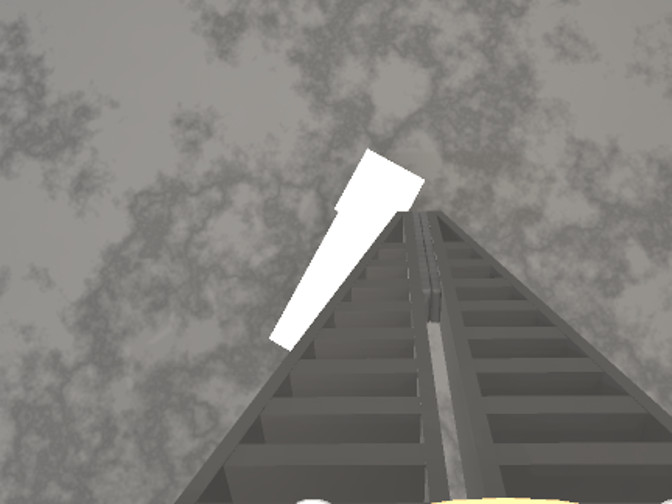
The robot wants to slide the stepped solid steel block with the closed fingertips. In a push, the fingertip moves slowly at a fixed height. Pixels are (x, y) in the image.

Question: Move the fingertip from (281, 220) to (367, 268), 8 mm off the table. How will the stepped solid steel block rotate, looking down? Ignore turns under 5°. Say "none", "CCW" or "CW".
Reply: CCW
